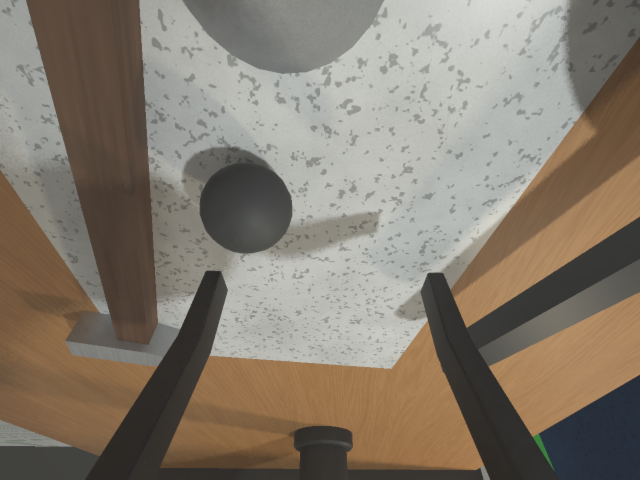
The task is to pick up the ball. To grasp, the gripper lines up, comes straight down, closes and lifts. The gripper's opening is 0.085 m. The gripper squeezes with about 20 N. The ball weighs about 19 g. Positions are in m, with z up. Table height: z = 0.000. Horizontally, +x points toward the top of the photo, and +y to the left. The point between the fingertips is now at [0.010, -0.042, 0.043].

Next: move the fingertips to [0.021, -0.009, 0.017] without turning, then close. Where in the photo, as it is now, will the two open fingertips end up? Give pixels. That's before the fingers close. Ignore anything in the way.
[162, 220] and [344, 221]

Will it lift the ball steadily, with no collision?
Yes.
